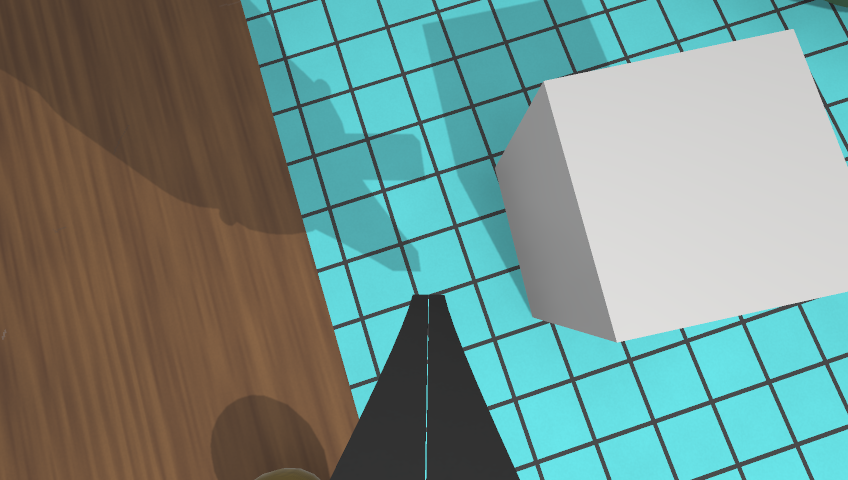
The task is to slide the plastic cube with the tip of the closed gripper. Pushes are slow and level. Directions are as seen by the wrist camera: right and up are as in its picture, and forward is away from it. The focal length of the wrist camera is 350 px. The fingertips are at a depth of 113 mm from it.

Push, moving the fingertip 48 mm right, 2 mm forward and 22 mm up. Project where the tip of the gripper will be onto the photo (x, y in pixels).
(574, 232)

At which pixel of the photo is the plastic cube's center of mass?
(632, 207)

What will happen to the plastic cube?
It slides along with almost no turn.
